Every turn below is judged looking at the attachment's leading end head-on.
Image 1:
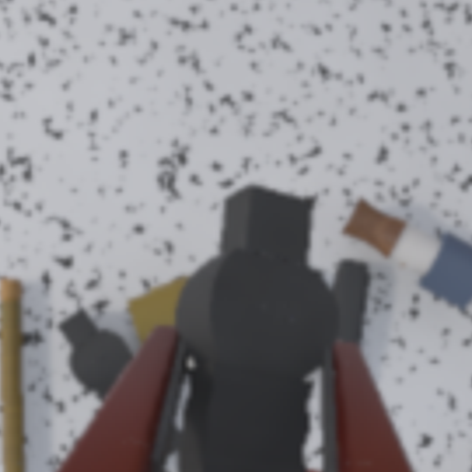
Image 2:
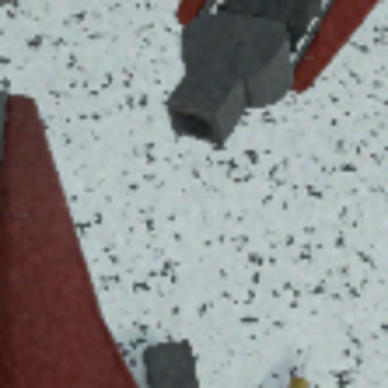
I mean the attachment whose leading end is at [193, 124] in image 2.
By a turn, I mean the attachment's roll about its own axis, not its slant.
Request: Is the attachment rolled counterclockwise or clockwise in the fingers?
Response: counterclockwise
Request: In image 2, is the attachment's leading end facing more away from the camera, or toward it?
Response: toward
